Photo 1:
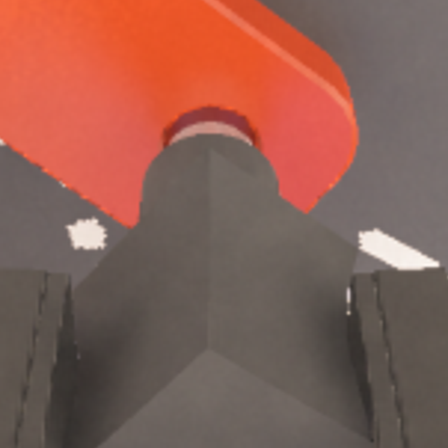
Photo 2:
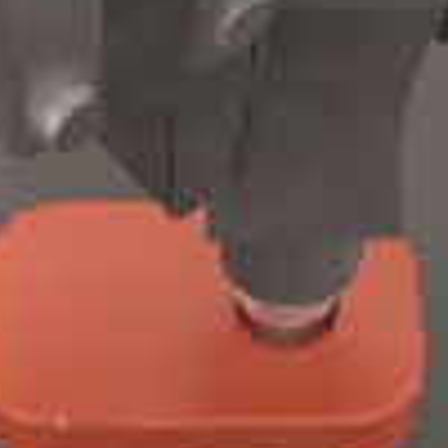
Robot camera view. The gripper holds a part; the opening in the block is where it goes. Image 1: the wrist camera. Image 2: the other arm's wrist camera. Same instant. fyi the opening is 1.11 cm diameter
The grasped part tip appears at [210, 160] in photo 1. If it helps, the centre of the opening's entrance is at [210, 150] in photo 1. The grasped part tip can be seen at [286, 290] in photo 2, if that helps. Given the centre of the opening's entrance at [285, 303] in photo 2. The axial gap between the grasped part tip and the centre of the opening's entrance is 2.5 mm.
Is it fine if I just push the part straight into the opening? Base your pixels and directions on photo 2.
Yes. It's lined up and straight, so push it straight in.
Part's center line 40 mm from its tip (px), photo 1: [210, 388]
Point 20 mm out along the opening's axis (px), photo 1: [209, 244]
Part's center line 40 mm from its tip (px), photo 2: [312, 19]
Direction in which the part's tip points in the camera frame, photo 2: [-0.01, 0.53, 0.85]
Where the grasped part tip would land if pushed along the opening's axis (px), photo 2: [285, 303]
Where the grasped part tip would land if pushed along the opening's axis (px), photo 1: [210, 150]
